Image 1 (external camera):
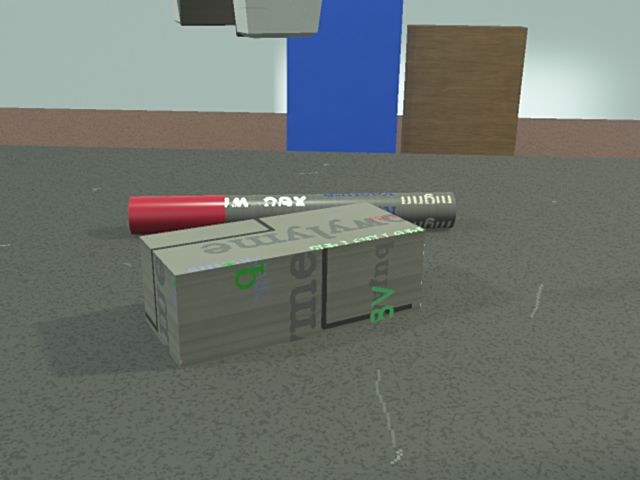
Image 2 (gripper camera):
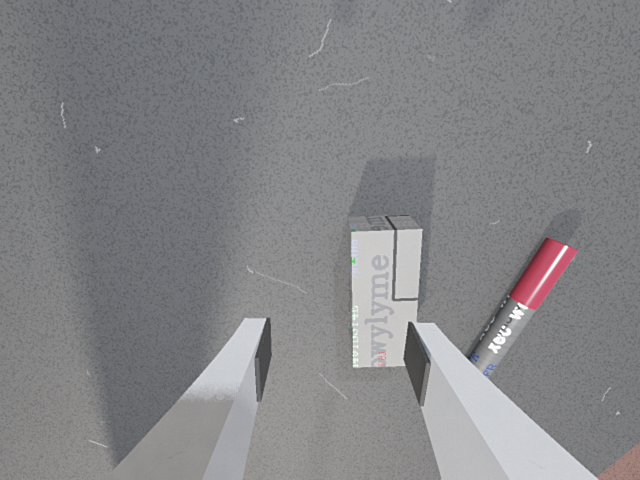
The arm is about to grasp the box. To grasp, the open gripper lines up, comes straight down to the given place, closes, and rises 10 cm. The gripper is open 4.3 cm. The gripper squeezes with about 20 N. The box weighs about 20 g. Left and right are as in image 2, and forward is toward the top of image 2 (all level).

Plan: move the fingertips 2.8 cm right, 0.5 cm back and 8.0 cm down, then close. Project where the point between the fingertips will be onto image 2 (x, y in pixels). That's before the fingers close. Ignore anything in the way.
(381, 256)

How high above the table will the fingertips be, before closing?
1.1 cm

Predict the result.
It's held firmly, and lifts cleanly.

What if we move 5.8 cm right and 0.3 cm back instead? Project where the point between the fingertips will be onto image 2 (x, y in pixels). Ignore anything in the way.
(518, 347)

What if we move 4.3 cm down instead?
(334, 278)

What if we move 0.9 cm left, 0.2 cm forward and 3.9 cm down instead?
(313, 277)

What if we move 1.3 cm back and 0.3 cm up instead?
(337, 378)

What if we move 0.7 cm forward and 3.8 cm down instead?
(334, 268)

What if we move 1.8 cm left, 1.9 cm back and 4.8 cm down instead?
(297, 309)

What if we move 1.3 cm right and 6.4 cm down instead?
(357, 260)

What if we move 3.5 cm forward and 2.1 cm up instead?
(345, 264)
